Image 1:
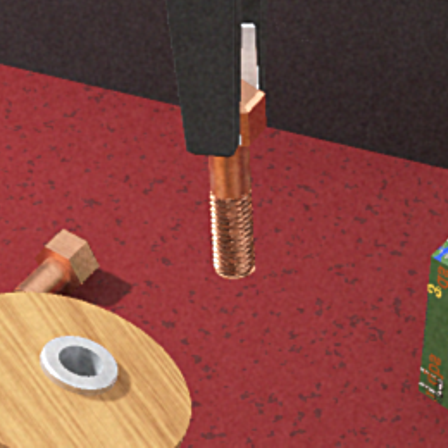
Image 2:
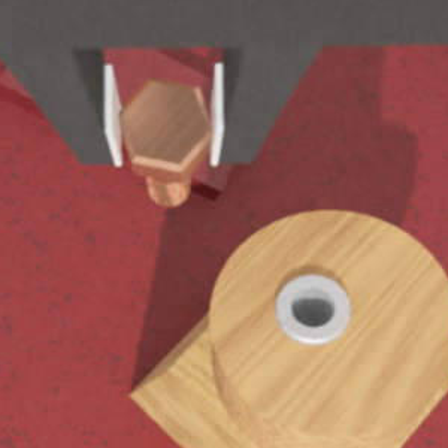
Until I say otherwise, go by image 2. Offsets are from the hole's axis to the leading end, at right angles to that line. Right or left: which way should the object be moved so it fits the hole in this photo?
right
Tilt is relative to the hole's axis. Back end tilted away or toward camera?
toward
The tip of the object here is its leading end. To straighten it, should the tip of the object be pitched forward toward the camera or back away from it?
The tip should be pitched forward toward the camera.
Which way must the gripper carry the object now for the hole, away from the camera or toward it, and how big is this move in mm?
Toward the camera, 22.9 mm.
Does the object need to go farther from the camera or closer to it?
Closer to the camera, by 22.9 mm.
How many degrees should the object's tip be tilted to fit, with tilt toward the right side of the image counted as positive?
4°
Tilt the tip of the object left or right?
Right
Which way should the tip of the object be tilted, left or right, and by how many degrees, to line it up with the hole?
Right, 4 degrees
